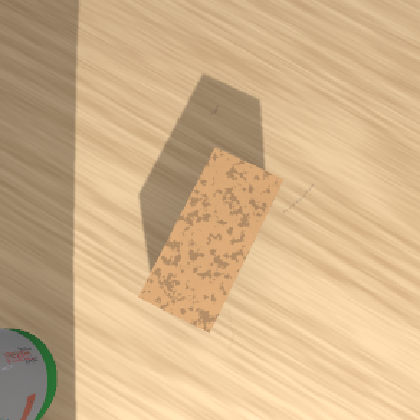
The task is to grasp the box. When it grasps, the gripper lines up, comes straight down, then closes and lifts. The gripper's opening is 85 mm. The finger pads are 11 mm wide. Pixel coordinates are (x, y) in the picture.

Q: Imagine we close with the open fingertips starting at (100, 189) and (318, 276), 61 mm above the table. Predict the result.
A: The fingers miss it, and close on air.
